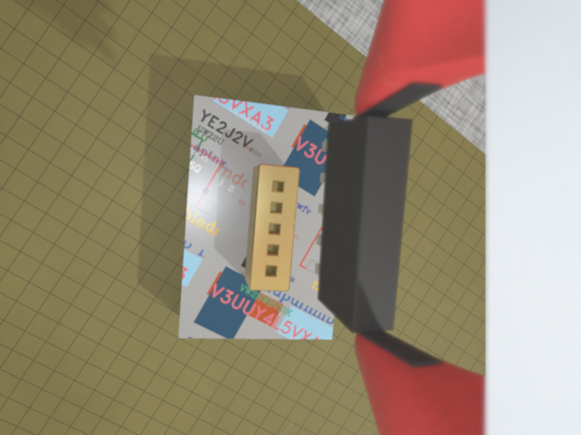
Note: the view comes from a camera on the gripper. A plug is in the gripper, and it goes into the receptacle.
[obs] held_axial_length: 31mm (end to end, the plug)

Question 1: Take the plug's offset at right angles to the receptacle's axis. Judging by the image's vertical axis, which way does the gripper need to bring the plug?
Down
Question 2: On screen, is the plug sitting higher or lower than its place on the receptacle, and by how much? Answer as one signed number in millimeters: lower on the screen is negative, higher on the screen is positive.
+10 mm
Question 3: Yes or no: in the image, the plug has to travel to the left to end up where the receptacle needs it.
Yes
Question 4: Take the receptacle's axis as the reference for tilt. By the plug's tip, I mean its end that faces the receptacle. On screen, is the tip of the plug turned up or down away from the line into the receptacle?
up
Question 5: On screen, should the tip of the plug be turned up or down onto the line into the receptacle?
down
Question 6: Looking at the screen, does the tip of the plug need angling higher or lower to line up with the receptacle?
Lower
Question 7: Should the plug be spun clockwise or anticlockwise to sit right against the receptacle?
clockwise
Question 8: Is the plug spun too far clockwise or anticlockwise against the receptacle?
anticlockwise
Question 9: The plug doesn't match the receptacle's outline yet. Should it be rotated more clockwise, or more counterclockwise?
It should be rotated more clockwise.
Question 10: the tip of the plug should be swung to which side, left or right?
right
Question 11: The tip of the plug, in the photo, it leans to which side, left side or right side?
left
